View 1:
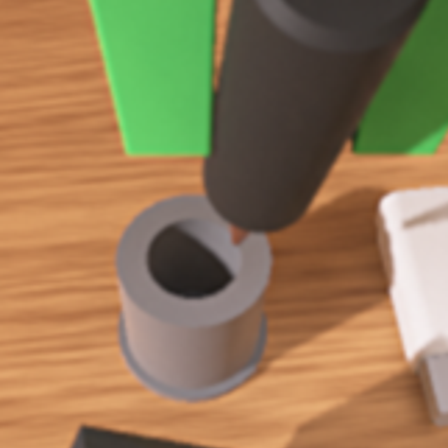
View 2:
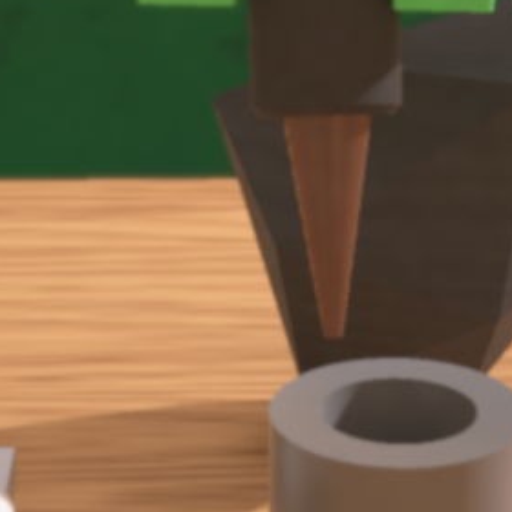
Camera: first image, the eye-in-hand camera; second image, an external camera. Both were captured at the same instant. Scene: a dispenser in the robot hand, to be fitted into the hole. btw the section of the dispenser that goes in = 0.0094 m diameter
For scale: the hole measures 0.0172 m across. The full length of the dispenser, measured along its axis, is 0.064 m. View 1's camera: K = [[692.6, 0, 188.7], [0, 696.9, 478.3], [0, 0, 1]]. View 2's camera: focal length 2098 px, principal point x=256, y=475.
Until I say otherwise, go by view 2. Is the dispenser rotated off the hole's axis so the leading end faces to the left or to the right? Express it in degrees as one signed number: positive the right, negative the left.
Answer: 3
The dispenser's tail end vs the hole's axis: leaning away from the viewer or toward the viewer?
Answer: away
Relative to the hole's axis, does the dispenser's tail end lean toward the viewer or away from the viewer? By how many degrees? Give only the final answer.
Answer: 18° away
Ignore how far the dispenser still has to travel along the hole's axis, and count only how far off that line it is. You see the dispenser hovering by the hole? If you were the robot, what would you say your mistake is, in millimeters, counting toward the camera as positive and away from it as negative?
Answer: -2 mm
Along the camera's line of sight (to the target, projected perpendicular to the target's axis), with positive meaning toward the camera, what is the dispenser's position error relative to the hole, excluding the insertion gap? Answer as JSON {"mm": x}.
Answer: {"mm": -2}
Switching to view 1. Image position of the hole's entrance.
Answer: x=193, y=258
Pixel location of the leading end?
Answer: x=236, y=240
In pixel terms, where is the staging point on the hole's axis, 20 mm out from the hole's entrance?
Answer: x=194, y=177
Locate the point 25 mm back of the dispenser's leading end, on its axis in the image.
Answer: x=261, y=173
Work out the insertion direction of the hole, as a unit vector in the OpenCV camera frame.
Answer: [0.00, 0.32, 0.95]
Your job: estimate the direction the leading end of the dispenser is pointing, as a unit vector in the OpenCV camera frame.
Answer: [-0.06, 0.02, 1.00]
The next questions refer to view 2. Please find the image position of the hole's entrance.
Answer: x=398, y=410
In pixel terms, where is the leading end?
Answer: x=333, y=337
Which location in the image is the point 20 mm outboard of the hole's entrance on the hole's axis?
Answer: x=403, y=236
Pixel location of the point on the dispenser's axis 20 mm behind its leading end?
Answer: x=328, y=149
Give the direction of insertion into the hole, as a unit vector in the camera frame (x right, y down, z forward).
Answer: [0.00, 0.89, 0.45]
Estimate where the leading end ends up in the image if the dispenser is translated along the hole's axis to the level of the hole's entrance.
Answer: x=332, y=400
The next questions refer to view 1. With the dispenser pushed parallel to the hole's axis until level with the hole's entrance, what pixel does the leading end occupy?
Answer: x=233, y=267
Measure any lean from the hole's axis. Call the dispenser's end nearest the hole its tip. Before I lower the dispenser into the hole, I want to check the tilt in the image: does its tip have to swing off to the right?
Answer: Yes
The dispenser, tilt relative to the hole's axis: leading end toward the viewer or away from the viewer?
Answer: away
